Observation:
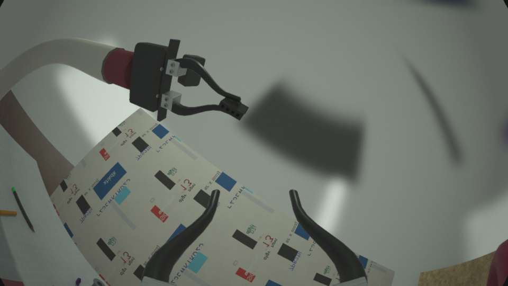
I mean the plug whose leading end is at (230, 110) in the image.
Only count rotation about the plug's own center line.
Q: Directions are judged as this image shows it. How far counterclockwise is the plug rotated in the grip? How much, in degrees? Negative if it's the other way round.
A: -10
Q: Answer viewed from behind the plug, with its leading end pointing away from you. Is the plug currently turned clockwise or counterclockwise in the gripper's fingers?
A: Counterclockwise
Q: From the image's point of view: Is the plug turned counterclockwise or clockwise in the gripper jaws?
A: Clockwise
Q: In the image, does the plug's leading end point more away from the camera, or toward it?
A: Toward
